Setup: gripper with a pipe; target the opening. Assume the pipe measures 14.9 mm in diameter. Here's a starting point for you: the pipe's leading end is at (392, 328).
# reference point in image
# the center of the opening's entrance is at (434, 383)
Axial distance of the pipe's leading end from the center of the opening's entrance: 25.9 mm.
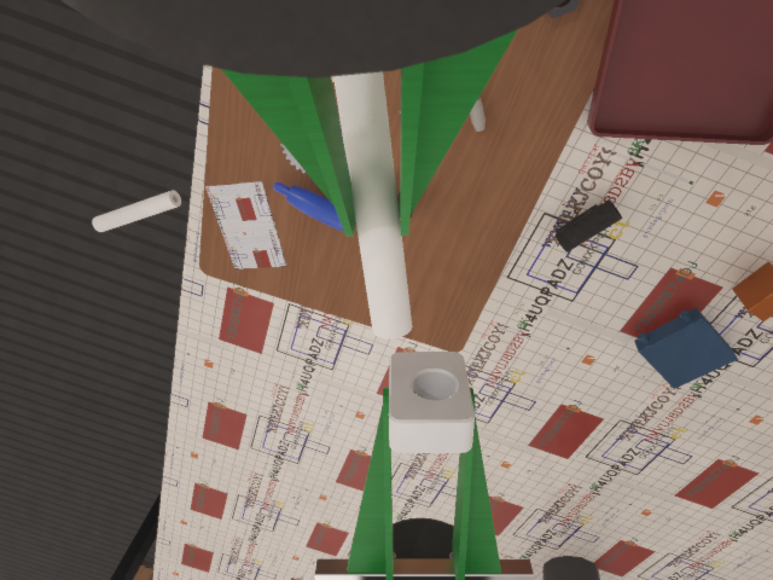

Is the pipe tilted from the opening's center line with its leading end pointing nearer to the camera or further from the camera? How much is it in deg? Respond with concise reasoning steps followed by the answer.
Leading end at (392, 328)
50 mm back along its center line: (374, 198)
If it were straight, that would be at (390, 200)
The difference has a component of 3.2 px further from the camera
At about 1.04 px/mm, that's 3.2 / 1.04 = 3.1 mm
Its rear end leans asin(3.1 / 50) = 4° that way, so its leading end points nearer to the camera
Answer: 4° nearer
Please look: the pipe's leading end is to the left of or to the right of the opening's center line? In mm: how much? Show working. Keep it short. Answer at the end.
Leading end at (392, 328), opening at (434, 383)
Gap along the axis ≈ 25.9 mm
Pushed straight in, it lands at (393, 382)
Its miss has a component of 41.0 px to the left
Scale that way ≈ 2.51 px/mm
Offset = 41.0 / 2.51 = 16.3 mm
Answer: 16.3 mm left
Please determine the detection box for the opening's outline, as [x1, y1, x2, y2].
[412, 370, 456, 398]
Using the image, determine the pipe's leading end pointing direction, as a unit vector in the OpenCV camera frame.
[0.12, 0.89, 0.43]
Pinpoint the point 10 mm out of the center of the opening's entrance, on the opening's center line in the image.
(435, 363)
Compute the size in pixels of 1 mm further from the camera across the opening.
1.6
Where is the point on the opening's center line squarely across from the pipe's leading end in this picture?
(436, 329)
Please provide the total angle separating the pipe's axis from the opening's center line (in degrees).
7
